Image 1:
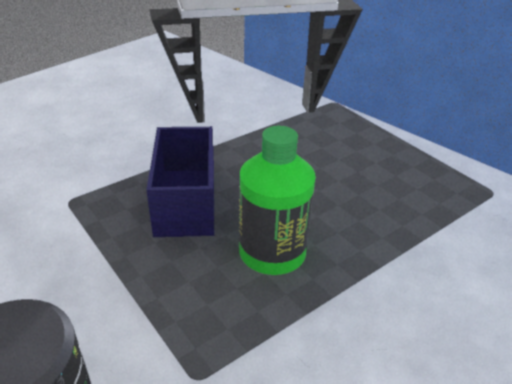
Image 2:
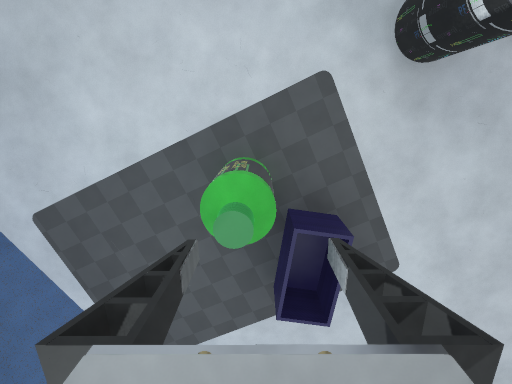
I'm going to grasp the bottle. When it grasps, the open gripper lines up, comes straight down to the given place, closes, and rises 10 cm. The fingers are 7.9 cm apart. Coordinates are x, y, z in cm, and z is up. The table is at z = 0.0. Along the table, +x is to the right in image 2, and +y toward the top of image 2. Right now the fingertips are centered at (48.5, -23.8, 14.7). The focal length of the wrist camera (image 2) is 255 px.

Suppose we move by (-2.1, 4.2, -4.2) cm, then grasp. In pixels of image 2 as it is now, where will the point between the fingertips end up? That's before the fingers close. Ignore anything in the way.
(234, 168)

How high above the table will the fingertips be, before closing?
10.5 cm

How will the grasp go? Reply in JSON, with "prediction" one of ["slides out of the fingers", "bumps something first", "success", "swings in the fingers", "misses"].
{"prediction": "misses"}
